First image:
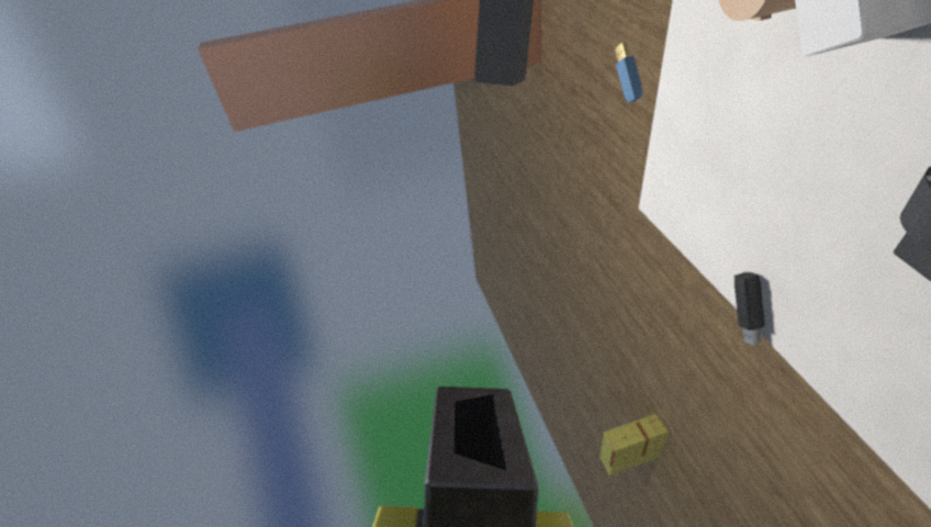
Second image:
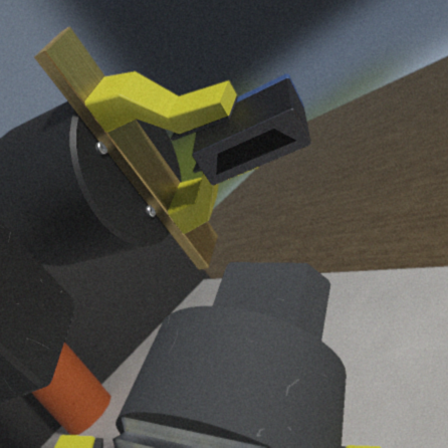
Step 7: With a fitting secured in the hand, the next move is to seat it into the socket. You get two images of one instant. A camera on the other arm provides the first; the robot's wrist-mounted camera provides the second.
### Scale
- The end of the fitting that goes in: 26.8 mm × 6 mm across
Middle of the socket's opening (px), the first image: (477, 425)
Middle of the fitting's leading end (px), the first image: (501, 81)
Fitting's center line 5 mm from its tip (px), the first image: (504, 47)
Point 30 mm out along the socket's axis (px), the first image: (486, 238)
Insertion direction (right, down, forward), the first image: [-0.04, 0.99, 0.10]
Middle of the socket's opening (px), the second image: (250, 150)
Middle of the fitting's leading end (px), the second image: (270, 270)
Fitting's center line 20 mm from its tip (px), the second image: (249, 346)
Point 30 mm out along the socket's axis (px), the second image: (250, 206)
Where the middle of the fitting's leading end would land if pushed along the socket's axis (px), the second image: (264, 148)
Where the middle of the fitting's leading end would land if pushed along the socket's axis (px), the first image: (484, 414)
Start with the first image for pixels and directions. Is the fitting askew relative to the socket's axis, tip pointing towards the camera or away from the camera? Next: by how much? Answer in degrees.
16° away
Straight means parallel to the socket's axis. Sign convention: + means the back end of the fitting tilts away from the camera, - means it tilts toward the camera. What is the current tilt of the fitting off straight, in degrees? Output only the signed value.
-16
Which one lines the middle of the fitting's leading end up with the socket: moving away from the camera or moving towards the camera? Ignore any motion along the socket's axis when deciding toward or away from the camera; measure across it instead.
Towards
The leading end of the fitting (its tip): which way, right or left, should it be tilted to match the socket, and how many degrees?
Right, 2°
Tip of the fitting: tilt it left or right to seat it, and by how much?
Right by 2°
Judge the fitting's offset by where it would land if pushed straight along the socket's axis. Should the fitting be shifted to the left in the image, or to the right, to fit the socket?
It should be shifted to the left.
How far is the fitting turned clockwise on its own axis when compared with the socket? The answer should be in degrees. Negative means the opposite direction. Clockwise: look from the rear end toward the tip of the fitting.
10
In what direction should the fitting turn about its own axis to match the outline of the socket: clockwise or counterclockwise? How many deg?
10° counterclockwise
